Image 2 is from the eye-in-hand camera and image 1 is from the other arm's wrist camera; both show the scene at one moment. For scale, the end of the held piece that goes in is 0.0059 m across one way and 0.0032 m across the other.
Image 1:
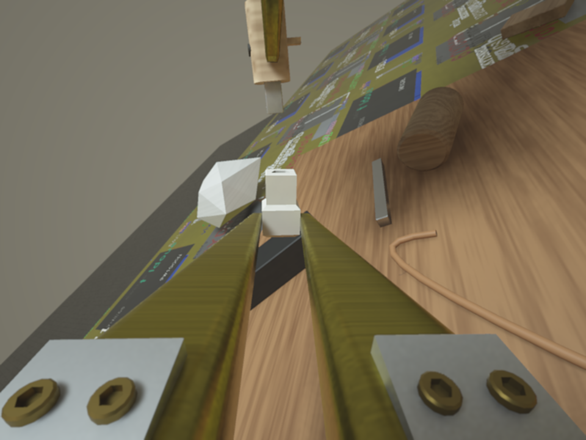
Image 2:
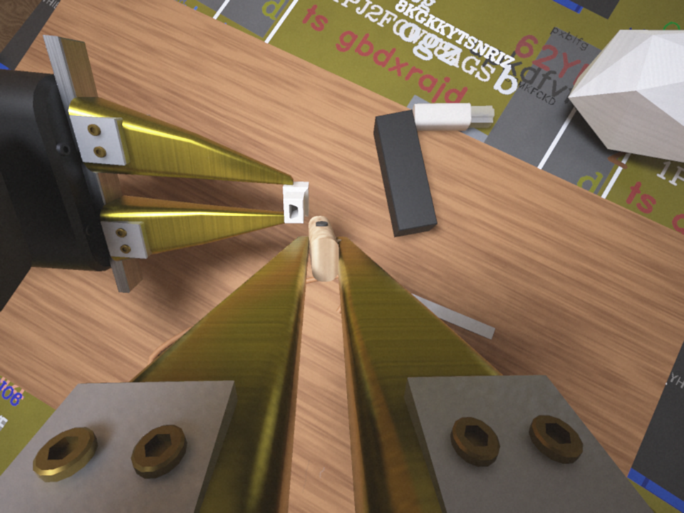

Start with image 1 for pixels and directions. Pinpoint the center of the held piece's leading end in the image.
(275, 113)
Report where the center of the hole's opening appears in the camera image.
(280, 171)
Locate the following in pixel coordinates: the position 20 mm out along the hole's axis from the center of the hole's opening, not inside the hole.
(280, 110)
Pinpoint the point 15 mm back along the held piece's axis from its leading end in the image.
(270, 66)
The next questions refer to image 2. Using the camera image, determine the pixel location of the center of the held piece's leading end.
(317, 225)
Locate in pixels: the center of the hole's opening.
(293, 211)
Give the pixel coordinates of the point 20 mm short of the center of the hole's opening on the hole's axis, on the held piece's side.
(289, 230)
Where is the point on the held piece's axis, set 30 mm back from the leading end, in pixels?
(324, 256)
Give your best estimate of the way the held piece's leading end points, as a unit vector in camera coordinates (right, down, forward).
[-0.13, -0.38, 0.92]
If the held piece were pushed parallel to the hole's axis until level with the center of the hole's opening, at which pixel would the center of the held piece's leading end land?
(318, 208)
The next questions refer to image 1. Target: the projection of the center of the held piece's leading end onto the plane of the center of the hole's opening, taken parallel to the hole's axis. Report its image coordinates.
(275, 165)
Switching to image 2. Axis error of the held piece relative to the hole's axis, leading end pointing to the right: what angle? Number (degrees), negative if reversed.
-3
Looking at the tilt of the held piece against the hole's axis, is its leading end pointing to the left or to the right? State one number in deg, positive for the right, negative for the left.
-3
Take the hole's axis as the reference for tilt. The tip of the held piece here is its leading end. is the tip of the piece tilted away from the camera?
yes
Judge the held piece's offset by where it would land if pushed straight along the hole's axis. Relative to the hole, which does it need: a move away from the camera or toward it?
away
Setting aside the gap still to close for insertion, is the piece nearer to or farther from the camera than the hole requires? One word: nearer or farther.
nearer
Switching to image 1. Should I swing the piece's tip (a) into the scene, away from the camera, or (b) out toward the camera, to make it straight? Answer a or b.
a
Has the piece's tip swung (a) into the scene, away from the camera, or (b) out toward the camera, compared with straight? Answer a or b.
b
